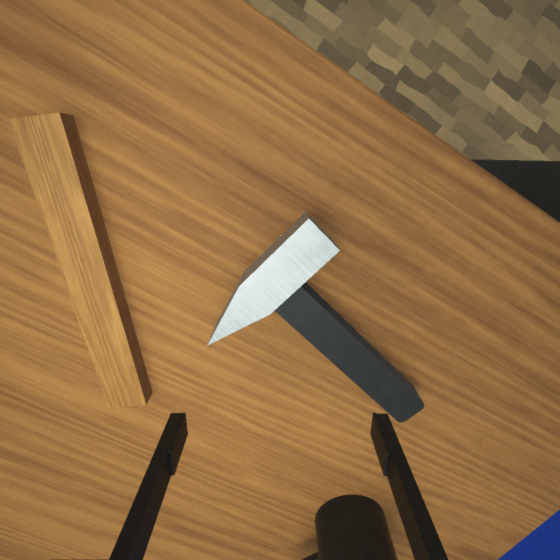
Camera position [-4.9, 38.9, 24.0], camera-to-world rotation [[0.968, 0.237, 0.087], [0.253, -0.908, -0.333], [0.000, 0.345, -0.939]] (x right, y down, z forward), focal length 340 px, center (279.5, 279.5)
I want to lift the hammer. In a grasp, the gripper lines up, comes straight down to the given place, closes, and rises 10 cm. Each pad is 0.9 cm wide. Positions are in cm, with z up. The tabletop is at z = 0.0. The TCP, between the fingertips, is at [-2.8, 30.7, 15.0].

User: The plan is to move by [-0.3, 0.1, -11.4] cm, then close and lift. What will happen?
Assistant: The fingers miss it, and close on air.
